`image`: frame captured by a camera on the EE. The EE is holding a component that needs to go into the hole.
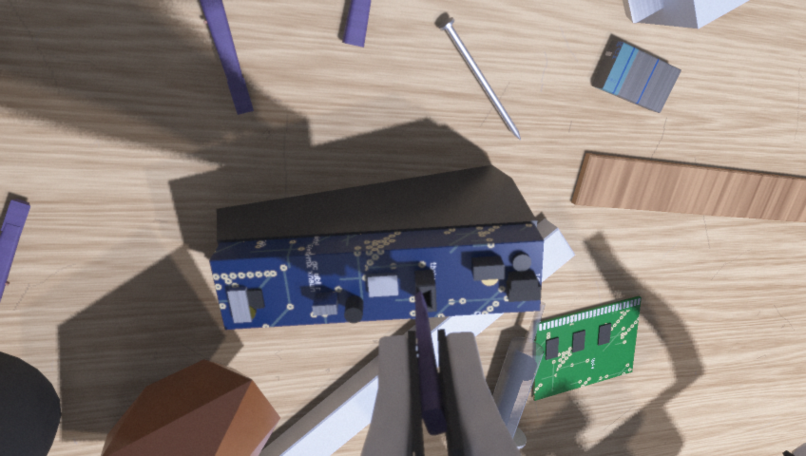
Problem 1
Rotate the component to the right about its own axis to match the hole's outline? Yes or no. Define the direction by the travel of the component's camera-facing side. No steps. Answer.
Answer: Yes
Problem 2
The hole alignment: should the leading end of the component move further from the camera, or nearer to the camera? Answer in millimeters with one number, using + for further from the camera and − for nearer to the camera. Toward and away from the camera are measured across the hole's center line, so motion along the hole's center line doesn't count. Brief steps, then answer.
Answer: Leading end at (419, 299), hole at (426, 299)
Gap along the axis ≈ 0.5 mm
Pushed straight in, it lands at (419, 298)
Its miss has a component of 2.0 px nearer to the camera
Scale that way ≈ 3.1 px/mm
Offset = 2.0 / 3.1 = 0.6 mm
Answer: +0.6
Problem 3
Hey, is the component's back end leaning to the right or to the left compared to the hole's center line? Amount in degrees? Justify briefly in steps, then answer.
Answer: Leading end at (419, 299)
30 mm back along its center line: (428, 370)
If it were straight, that would be at (426, 369)
The difference has a component of 1.9 px to the right
At about 4.43 px/mm, that's 1.9 / 4.43 = 0.4 mm
Its back end leans asin(0.4 / 30) = 1° that way, so its leading end points to the left
Answer: Right, 1°
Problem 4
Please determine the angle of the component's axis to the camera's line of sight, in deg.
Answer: 33°
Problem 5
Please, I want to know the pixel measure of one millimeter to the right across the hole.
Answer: 3.6
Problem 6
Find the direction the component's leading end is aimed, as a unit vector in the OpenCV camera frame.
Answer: [-0.04, -0.43, 0.90]
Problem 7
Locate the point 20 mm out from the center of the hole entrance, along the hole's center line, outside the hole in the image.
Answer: (431, 343)
